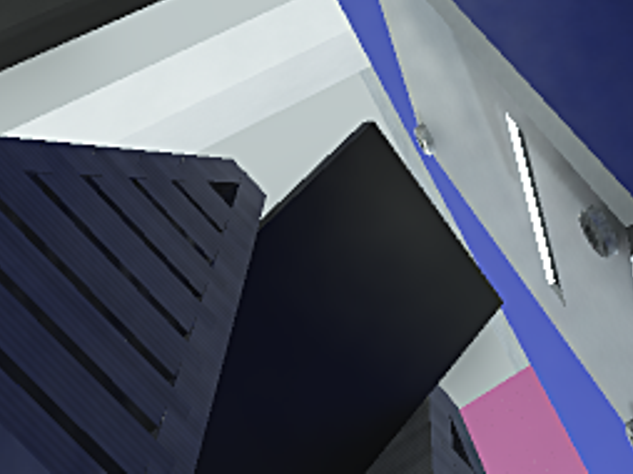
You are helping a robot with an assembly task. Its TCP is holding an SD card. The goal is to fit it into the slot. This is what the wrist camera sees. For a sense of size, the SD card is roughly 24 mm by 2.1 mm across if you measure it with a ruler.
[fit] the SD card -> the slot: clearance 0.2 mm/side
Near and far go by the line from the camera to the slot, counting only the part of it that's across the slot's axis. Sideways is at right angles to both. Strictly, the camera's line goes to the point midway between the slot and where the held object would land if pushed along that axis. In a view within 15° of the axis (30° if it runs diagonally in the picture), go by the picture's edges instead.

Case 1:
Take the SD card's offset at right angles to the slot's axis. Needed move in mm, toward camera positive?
4.1 mm
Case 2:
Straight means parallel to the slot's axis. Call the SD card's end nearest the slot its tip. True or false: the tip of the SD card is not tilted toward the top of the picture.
False
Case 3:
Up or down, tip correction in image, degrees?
Down 17°
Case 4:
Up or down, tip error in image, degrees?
Up 17°
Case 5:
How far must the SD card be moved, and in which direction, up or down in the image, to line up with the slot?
5.1 mm down
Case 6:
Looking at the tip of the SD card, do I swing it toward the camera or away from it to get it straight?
Toward
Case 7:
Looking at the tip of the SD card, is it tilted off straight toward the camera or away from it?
Away
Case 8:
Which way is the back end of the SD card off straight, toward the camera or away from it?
Toward the camera, by 13°.
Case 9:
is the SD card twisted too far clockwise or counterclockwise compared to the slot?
counterclockwise
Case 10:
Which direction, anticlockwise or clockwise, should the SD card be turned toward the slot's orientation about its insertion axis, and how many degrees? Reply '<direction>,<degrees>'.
clockwise,28
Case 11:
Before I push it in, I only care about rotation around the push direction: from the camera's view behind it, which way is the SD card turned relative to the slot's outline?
Counterclockwise
